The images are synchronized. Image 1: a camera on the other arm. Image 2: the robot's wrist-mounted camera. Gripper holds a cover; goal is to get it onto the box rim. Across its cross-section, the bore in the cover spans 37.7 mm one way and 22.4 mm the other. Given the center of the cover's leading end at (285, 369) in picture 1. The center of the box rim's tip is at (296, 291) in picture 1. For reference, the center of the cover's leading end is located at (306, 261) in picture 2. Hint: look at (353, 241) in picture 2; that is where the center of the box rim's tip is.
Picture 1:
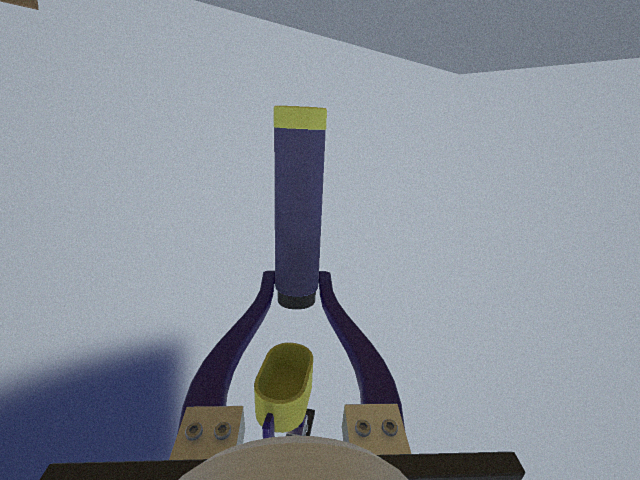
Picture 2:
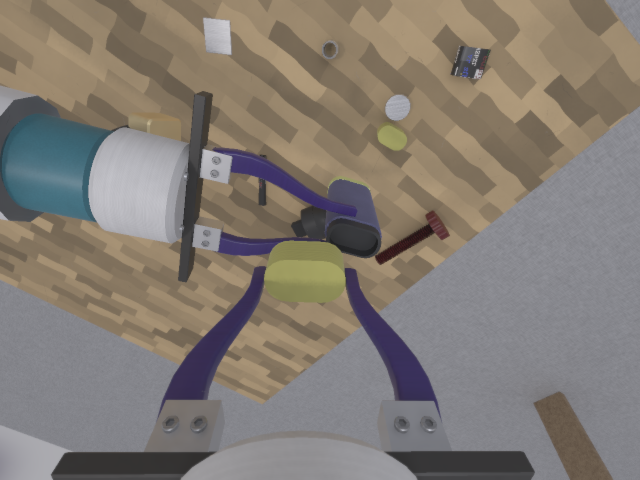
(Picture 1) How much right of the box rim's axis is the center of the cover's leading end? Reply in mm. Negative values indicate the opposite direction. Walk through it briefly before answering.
Leading end at (285, 369), box rim at (296, 291)
Gap along the axis ≈ 30.1 mm
Pushed straight on, it lands at (285, 320)
Its miss has a component of 10.5 px left
Scale that way ≈ 1.9 px/mm
Offset = 10.5 / 1.9 = 5.5 mm
Answer: -5.5
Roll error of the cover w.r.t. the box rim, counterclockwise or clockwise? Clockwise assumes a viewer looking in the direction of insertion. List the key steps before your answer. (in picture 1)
Across its leading end, its midline runs from (261, 365) to (309, 373)
Matched to the box rim, that would run from (260, 369) to (310, 369)
So it's rolled about 13° counterclockwise
Answer: Counterclockwise
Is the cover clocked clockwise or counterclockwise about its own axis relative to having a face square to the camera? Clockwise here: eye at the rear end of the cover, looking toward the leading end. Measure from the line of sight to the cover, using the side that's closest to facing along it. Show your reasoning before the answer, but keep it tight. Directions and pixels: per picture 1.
Across its leading end, its midline runs from (261, 365) to (309, 373)
Square to the camera, that would run from (259, 370) to (310, 368)
So it's rolled about 16° counterclockwise
Answer: Counterclockwise
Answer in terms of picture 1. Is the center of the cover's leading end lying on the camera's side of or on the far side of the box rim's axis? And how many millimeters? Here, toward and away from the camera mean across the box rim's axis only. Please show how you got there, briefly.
Picture 1: leading end at (285, 369), box rim at (296, 291)
Picture 2: leading end at (306, 261), box rim at (353, 241)
Let g be the gap along the axis, d the offset away from picture 1's camera, and s the offset to the right in picture 1
s ≈ -5.6 mm
In picture 1 it looks 39.9 mm out along the axis: 0.87 g - 0.5 d - 0.01 s = 39.9
In picture 2 it looks -27.5 mm across the axis (right is positive): 0.91 d + 0.41 s = -27.5
Solving: g = 29.9 mm, d = -27.7 mm
Answer: Camera's side, 27.7 mm
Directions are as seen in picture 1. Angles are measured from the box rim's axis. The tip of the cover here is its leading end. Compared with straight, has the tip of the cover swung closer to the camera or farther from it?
closer
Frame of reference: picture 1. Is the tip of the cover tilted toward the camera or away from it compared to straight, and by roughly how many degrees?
Toward the camera, 3°
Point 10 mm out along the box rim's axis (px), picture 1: (296, 307)
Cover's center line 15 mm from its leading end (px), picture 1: (285, 390)
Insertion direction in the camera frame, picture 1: [0.04, -0.93, -0.35]
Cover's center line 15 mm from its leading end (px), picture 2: (305, 276)
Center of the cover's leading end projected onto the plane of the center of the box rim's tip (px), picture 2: (310, 236)
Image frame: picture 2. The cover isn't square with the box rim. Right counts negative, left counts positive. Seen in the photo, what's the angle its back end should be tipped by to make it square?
3°
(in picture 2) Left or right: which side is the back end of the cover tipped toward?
Right
